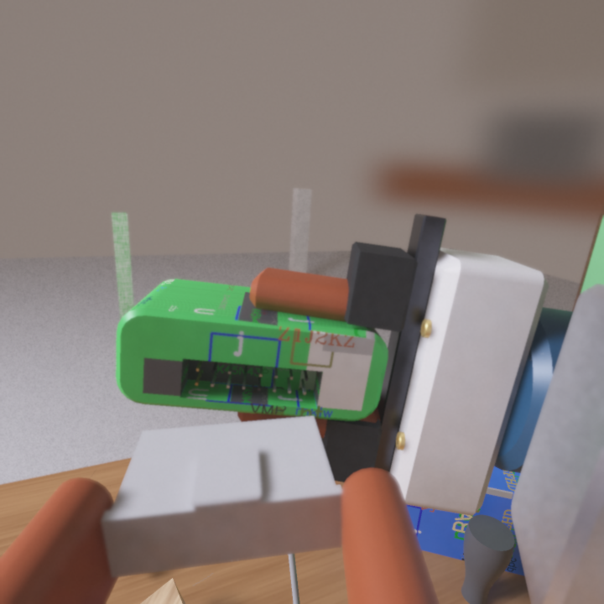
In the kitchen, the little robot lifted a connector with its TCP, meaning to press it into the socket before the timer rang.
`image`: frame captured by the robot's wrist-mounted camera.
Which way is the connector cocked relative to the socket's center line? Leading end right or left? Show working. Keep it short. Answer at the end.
Leading end at (232, 443)
20 mm back along its center line: (229, 514)
If it were straight, that would be at (221, 514)
The difference has a component of 8.6 px right
At about 5.79 px/mm, that's 8.6 / 5.79 = 1.5 mm
Its back end leans asin(1.5 / 20) = 4° that way, so its leading end points left
Answer: left
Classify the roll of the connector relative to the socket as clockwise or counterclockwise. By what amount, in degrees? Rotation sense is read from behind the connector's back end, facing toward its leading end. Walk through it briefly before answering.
Across its leading end, its midline runs from (145, 452) to (313, 436)
Matched to the socket, that would run from (145, 441) to (312, 446)
So it's rolled about 8° counterclockwise
Answer: 8 degrees counterclockwise
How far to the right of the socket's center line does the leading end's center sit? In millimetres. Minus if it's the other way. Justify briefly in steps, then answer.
Leading end at (232, 443), socket at (251, 384)
Gap along the axis ≈ 20.1 mm
Pushed straight in, it lands at (239, 398)
Its miss has a component of 11.0 px left
Scale that way ≈ 3.75 px/mm
Offset = 11.0 / 3.75 = 2.9 mm
Answer: -2.9
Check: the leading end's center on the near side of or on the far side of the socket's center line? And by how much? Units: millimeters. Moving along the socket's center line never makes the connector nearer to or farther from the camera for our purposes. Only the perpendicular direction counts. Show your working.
Leading end at (232, 443), socket at (251, 384)
Gap along the axis ≈ 20.1 mm
Pushed straight in, it lands at (239, 398)
Its miss has a component of 15.1 px to the far side
Scale that way ≈ 3.36 px/mm
Offset = 15.1 / 3.36 = 4.5 mm
Answer: 4.5 mm to the far side
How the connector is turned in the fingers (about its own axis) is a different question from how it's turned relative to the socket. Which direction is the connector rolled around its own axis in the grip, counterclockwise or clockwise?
clockwise
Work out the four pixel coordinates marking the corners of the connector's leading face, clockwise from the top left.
(142, 430), (313, 415), (313, 456), (148, 473)
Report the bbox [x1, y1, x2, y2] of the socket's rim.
[180, 358, 323, 408]
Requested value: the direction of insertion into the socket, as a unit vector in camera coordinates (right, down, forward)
[-0.07, -0.27, 0.96]
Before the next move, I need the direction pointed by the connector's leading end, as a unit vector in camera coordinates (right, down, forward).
[-0.15, -0.28, 0.95]
